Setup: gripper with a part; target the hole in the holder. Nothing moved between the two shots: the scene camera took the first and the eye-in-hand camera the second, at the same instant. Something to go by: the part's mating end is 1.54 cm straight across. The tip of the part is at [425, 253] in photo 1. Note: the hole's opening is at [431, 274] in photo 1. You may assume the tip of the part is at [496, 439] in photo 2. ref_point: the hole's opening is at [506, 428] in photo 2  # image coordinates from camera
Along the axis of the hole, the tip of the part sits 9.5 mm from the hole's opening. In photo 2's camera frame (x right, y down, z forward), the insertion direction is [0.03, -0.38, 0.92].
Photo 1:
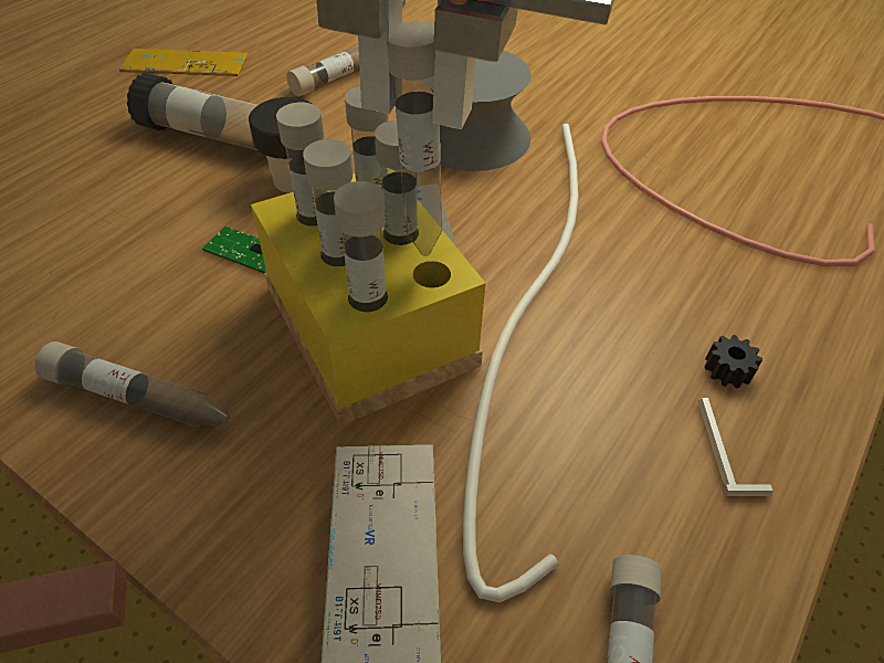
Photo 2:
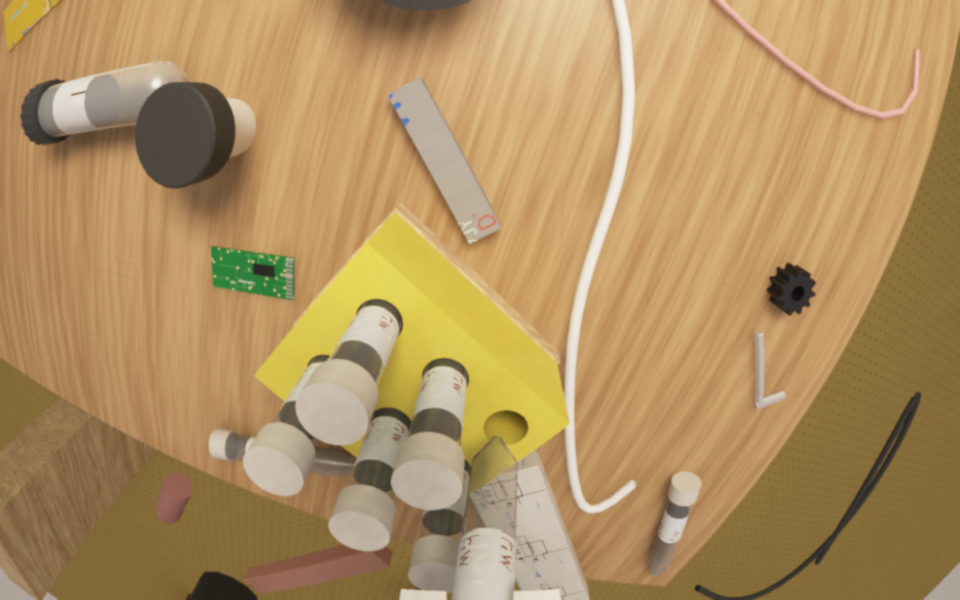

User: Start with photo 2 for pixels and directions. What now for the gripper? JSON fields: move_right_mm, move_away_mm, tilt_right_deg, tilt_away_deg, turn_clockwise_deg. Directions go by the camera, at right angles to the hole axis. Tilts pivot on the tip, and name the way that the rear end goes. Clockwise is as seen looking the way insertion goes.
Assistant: {"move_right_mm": 3.5, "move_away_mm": 2.2, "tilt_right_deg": 3, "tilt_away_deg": 0, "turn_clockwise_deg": 0}
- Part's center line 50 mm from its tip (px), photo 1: [419, 154]
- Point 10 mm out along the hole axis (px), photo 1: [432, 257]
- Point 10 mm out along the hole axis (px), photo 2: [506, 445]
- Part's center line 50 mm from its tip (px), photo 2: [487, 551]
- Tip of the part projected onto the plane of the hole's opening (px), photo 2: [496, 423]
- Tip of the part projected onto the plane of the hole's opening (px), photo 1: [425, 269]

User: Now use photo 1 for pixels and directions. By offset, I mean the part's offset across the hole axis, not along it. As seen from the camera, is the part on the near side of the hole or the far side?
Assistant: far
